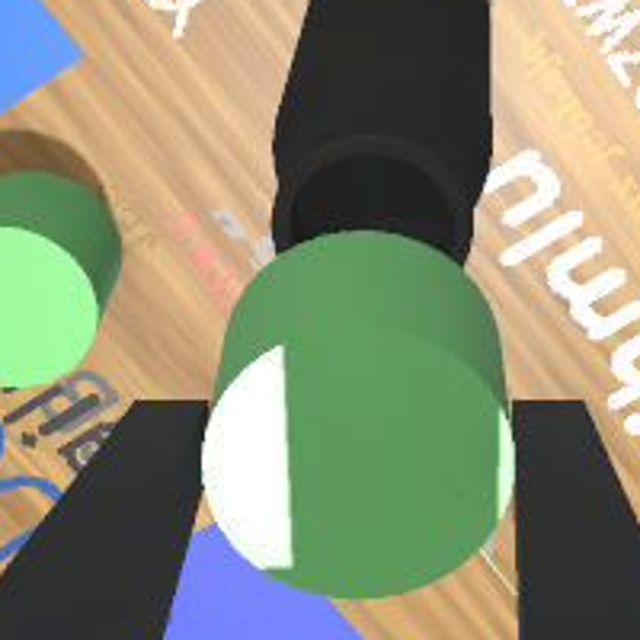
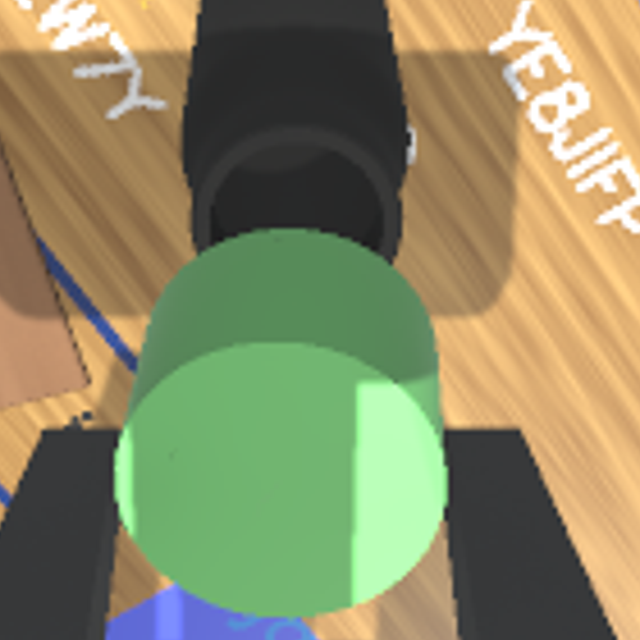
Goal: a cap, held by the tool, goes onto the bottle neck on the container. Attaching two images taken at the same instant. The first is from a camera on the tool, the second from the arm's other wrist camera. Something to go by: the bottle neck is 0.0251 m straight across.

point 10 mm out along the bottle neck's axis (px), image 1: (367, 266)
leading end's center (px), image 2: (290, 360)
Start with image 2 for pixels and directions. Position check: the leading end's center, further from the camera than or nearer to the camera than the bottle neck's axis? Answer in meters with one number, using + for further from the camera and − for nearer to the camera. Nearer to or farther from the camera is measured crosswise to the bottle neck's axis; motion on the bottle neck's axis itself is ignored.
0.0005
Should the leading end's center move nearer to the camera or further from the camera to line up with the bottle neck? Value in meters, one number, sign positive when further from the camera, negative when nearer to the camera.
-0.0005
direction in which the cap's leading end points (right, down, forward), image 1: [-0.04, -0.36, 0.93]
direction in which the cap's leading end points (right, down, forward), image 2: [0.04, -0.51, 0.86]
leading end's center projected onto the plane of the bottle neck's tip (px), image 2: (289, 230)
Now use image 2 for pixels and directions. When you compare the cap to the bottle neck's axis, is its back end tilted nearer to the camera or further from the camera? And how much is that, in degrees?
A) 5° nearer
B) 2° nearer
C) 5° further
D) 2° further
D
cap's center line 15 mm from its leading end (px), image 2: (283, 440)
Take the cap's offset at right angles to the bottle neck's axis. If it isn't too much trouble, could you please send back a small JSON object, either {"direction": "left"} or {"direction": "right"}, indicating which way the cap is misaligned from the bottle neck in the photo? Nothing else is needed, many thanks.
{"direction": "left"}
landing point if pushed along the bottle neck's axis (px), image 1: (378, 226)
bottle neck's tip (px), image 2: (296, 225)
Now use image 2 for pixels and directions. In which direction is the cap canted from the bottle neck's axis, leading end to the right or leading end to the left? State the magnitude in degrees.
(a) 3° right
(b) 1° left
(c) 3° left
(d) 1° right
a
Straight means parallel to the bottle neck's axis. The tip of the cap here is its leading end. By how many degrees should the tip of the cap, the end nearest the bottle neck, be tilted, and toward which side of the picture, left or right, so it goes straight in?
3° to the left
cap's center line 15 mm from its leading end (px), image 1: (360, 427)
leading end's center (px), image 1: (362, 357)
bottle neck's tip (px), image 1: (371, 230)
